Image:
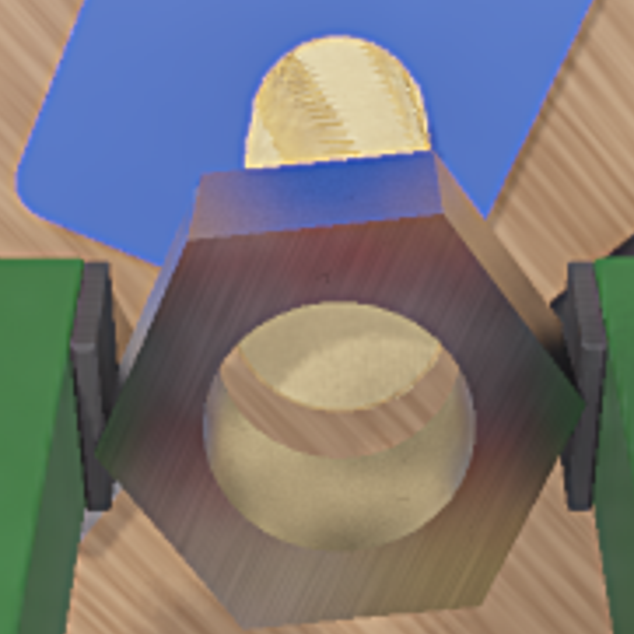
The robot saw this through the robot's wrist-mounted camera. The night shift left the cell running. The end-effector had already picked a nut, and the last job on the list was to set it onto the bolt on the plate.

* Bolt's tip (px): (339, 310)
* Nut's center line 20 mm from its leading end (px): (339, 428)
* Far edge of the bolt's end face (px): (339, 408)
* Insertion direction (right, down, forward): [-0.01, -0.36, 0.93]
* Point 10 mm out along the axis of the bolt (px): (339, 346)
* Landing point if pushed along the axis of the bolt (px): (339, 320)
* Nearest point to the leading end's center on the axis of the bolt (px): (339, 336)
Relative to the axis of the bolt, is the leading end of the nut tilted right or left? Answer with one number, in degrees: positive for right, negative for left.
0
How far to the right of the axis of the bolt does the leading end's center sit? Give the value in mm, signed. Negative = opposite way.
0.0
